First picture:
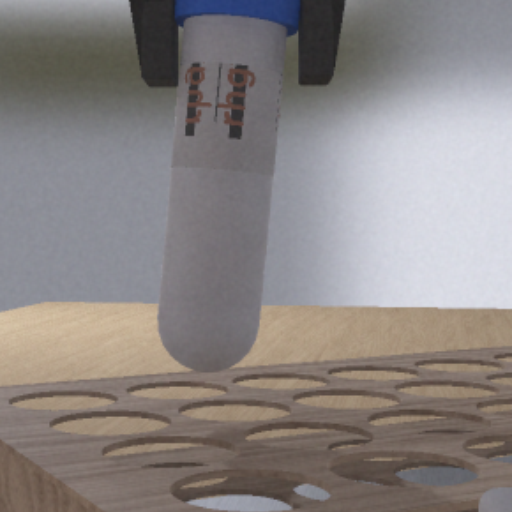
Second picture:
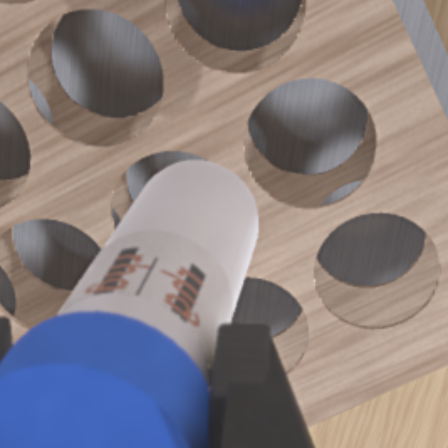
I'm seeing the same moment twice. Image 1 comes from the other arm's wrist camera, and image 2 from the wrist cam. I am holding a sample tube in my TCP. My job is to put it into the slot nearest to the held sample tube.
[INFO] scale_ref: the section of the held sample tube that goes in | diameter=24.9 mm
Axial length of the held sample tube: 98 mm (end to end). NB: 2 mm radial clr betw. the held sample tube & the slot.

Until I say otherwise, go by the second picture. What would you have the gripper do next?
Swing the sample tube's back end 5° right and 2° towards the camera, pivoting on its tip. Move the sample tube 6 mm left and 8 mm away from the camera. Then guide it straight in.
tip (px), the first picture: (203, 370)
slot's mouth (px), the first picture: (235, 409)
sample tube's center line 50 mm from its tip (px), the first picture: (222, 166)
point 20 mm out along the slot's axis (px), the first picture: (235, 330)
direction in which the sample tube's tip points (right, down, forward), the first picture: [-0.09, 0.99, 0.05]
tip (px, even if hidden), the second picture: (206, 202)
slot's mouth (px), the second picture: (175, 213)
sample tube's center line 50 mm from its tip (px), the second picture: (156, 304)
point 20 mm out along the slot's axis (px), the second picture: (166, 246)
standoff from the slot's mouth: 11 mm
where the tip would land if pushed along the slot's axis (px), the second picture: (209, 186)
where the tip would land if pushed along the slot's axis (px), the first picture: (203, 414)
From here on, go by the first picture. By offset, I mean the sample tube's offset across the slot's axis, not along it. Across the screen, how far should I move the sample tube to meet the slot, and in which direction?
8 mm to the right
